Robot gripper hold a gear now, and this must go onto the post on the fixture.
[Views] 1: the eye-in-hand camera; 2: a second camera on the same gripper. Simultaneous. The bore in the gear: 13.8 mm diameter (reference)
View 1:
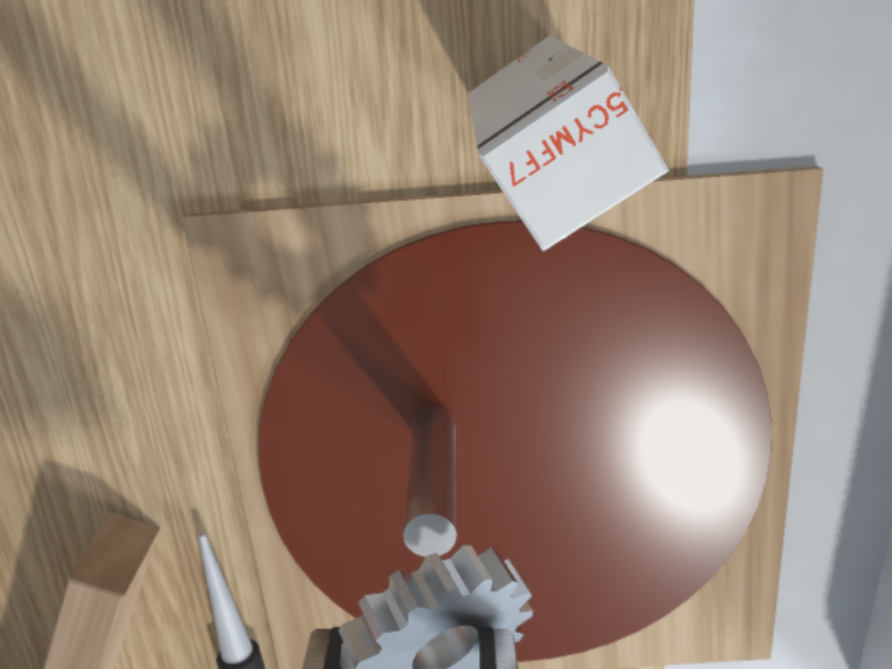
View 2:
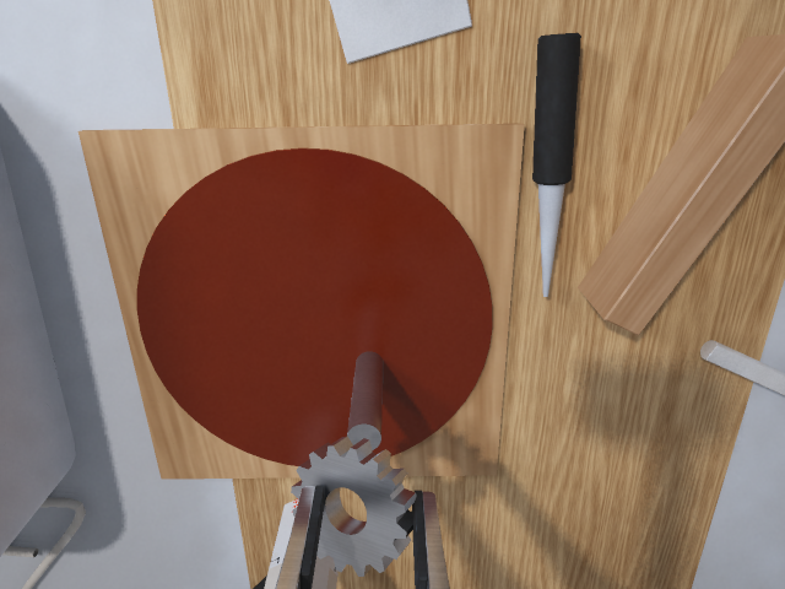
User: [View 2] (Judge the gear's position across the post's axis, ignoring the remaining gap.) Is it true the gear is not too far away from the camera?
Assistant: No

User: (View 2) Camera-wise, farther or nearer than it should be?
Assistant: Farther

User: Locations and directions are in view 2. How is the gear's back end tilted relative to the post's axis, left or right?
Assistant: left

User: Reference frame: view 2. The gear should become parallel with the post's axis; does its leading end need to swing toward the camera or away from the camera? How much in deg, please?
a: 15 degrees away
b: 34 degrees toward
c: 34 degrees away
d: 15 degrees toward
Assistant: d

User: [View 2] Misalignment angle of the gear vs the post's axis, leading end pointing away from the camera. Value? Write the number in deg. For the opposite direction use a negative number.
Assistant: 15
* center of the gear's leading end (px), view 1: [426, 615]
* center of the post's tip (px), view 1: [429, 535]
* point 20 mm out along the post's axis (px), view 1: [427, 597]
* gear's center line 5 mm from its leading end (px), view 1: [438, 636]
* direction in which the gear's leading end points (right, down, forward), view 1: [-0.45, -0.57, 0.69]
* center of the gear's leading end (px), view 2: [359, 498]
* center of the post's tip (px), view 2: [364, 438]
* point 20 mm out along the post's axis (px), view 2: [361, 479]
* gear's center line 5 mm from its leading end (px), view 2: [351, 506]
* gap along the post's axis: 2.65 cm
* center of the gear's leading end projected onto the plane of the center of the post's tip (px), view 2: [363, 441]
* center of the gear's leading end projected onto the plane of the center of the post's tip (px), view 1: [429, 530]

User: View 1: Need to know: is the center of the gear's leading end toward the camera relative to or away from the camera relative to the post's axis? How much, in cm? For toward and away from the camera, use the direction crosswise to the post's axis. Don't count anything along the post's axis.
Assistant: 0.14 cm toward

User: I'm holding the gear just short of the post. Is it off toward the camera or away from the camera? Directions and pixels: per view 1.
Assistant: It's off toward the camera.

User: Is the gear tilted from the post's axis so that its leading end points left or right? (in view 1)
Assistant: left

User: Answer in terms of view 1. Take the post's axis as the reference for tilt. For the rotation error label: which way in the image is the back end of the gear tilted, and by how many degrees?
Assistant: Right, 27°
